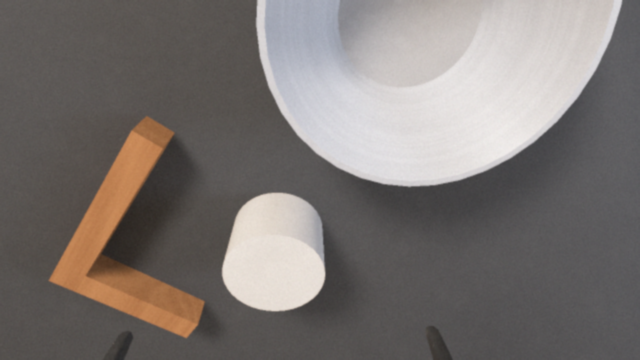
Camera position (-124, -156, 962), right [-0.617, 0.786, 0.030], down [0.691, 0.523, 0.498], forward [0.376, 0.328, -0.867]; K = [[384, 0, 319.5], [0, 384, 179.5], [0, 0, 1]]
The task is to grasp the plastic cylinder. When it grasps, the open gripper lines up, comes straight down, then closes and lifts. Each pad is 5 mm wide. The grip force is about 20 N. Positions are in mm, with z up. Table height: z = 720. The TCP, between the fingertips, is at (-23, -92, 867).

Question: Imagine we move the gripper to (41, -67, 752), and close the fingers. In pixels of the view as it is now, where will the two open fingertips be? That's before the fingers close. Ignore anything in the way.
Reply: (190, 259) and (341, 257)

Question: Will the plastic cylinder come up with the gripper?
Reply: Yes.
